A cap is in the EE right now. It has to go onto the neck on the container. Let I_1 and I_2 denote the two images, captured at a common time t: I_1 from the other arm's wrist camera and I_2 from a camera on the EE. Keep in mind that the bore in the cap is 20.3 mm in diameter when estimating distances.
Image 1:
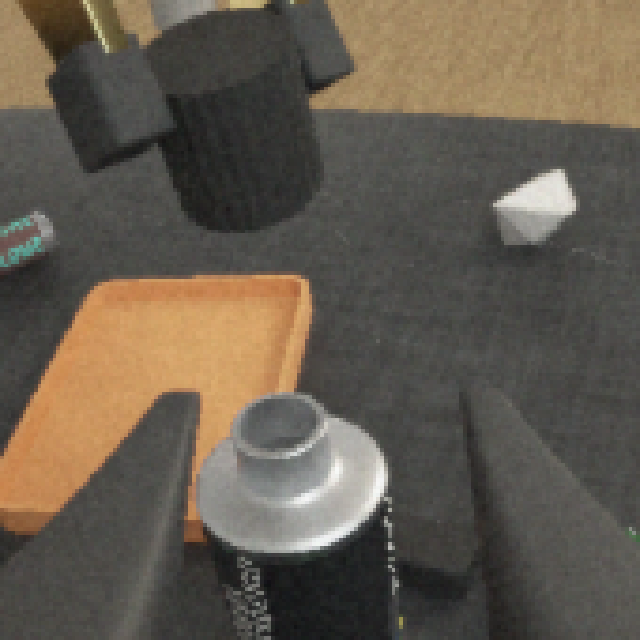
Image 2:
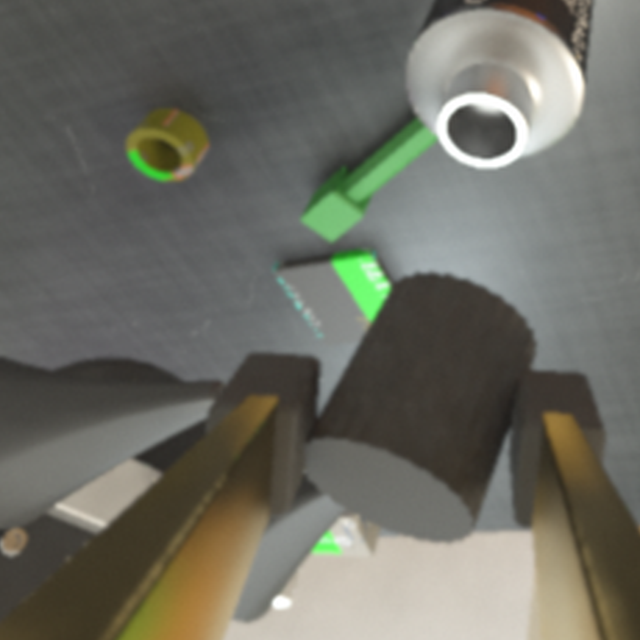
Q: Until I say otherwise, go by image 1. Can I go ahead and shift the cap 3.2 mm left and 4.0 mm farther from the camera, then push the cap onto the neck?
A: No. That move goes the wrong way. Tilt the cap's rear end 5° right and 10° farther from the camera, pivoting on its leading end. Move the cap 3.2 mm left and 4.0 mm closer to the camera. Then slide it straight on.
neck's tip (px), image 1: (278, 422)
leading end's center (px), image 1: (251, 183)
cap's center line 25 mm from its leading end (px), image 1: (213, 55)
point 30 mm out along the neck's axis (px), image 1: (253, 293)
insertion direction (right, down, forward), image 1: [0.14, 0.78, 0.61]
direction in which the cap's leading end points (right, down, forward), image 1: [0.20, 0.64, 0.74]
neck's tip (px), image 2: (481, 131)
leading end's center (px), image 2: (460, 325)
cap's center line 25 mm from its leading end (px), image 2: (389, 484)
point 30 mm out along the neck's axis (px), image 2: (452, 237)
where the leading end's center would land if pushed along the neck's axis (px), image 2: (506, 131)
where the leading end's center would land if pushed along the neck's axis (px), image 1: (291, 406)

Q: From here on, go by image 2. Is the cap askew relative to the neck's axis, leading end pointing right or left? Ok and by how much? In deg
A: right, 10°
